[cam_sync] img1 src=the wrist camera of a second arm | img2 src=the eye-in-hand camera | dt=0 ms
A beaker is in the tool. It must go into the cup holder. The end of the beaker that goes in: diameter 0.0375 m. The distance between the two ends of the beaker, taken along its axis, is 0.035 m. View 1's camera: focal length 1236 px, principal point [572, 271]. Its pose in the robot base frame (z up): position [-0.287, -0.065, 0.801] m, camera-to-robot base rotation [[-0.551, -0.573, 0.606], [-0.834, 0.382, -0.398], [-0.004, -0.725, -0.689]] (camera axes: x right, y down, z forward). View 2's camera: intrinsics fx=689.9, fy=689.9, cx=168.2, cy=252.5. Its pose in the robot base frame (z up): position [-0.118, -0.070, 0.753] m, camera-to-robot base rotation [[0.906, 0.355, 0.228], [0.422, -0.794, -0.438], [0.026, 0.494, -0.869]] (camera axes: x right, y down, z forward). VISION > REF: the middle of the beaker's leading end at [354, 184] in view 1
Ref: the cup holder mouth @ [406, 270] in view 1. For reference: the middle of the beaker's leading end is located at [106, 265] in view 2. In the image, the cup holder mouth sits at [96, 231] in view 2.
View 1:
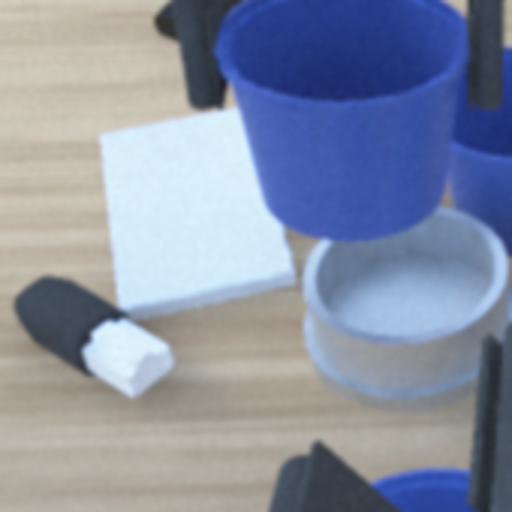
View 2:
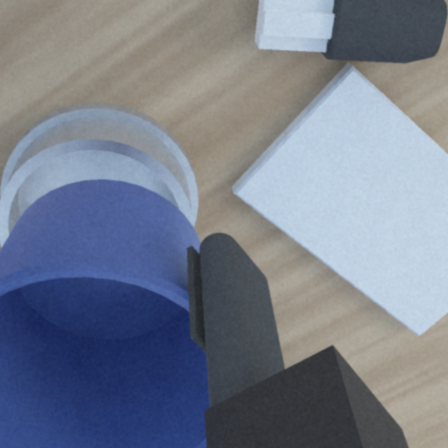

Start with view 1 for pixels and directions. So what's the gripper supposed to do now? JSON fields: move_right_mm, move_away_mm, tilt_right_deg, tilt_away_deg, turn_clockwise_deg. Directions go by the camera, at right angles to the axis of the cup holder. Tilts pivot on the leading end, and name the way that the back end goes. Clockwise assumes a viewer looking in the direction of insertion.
{"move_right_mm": 8.2, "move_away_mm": 2.5, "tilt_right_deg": -4, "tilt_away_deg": -2, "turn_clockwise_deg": 0}
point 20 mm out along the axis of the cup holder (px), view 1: [396, 201]
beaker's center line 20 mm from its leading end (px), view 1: [348, 101]
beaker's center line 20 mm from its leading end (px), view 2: [97, 334]
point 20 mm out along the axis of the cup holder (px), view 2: [89, 276]
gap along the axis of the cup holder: 0.028 m
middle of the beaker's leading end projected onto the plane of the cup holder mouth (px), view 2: [112, 202]
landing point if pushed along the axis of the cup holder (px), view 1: [370, 283]

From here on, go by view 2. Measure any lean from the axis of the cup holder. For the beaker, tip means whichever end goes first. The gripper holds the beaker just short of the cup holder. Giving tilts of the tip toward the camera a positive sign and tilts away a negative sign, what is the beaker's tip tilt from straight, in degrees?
+5°

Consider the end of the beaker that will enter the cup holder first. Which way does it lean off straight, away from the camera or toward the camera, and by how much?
Toward the camera, 5°
